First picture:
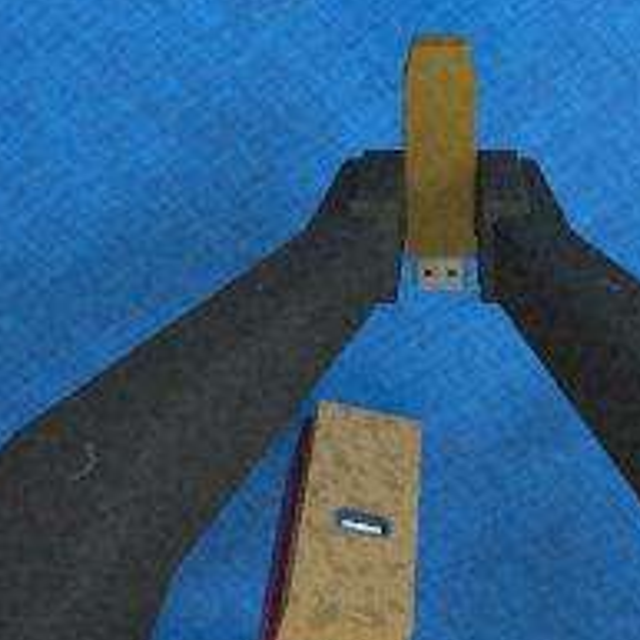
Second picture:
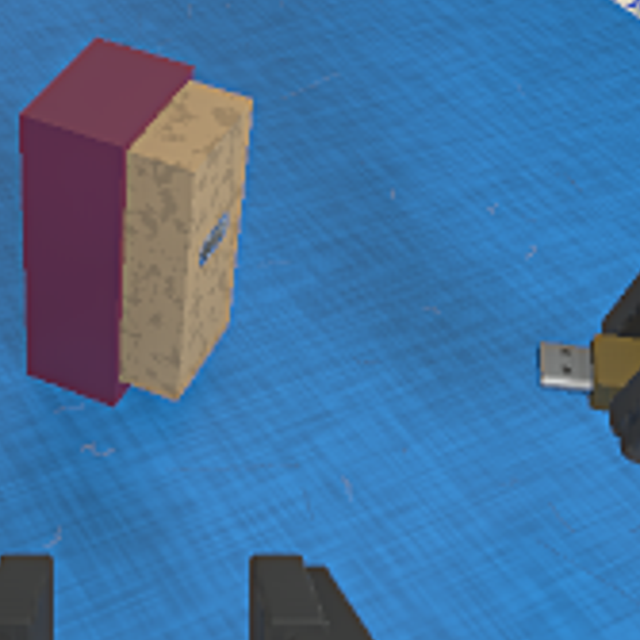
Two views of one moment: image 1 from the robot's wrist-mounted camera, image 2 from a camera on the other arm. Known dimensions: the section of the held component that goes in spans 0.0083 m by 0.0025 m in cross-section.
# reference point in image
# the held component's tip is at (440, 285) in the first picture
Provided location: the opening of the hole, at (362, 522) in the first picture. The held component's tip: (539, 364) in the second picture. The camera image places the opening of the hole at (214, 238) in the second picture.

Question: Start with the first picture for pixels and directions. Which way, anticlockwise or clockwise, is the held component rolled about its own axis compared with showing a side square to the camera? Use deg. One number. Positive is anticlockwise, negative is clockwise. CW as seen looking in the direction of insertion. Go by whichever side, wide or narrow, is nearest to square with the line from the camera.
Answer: -0.5
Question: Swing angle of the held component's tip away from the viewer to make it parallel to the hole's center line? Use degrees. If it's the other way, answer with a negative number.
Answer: -4.6
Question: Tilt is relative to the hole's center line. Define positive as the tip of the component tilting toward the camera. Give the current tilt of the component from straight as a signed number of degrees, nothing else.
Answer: -4.6
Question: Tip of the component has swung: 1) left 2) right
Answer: 2
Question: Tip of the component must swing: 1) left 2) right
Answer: 1
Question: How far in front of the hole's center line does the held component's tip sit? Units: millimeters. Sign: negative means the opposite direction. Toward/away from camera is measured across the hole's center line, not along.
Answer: -3.2
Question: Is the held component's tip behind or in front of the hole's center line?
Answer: behind
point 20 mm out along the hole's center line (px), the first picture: (393, 438)
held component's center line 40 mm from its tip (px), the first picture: (439, 54)
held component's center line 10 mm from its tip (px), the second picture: (613, 373)
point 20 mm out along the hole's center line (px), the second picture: (342, 281)
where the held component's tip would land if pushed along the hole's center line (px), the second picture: (213, 254)
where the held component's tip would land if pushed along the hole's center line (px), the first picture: (361, 505)
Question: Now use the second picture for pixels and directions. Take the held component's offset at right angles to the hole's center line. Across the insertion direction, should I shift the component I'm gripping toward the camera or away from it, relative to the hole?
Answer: I should shift it toward the camera.
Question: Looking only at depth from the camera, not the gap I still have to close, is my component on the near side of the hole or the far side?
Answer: It's on the far side.
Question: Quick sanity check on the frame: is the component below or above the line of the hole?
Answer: Below
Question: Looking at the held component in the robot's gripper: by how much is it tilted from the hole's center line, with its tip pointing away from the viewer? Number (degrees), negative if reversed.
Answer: -11.7
